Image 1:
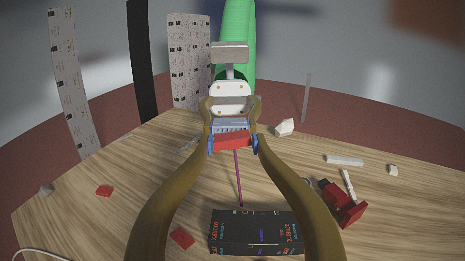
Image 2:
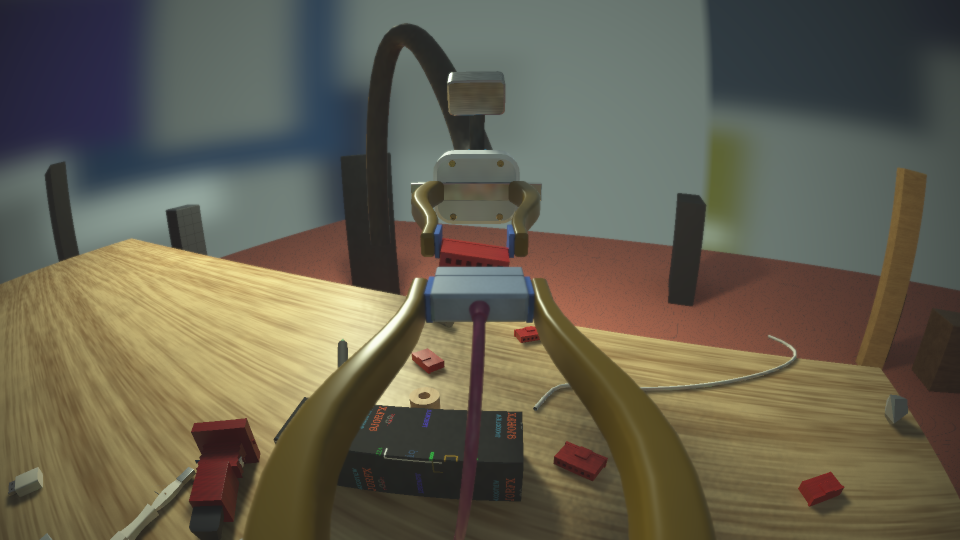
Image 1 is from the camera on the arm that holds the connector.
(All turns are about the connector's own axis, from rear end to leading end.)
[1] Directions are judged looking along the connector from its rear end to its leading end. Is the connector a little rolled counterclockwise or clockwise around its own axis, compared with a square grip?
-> counterclockwise
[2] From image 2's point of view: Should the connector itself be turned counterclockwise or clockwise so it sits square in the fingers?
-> counterclockwise
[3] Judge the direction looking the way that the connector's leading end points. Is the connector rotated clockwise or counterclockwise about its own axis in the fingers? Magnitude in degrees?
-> counterclockwise, 9°
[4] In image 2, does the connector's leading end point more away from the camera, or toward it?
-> toward
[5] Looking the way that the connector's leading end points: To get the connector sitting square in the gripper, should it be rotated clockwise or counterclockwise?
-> clockwise
